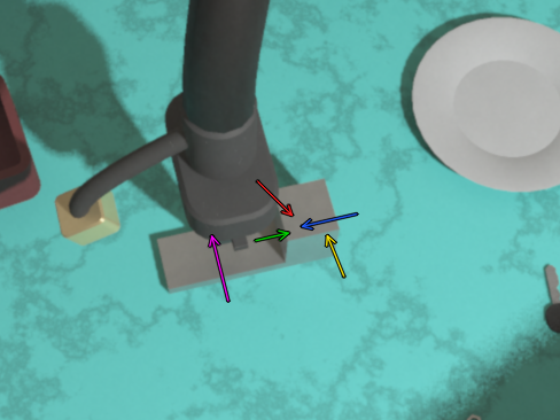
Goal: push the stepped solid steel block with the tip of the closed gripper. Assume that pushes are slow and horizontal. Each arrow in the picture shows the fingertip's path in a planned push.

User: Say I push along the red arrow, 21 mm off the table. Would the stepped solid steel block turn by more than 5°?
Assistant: Yes.
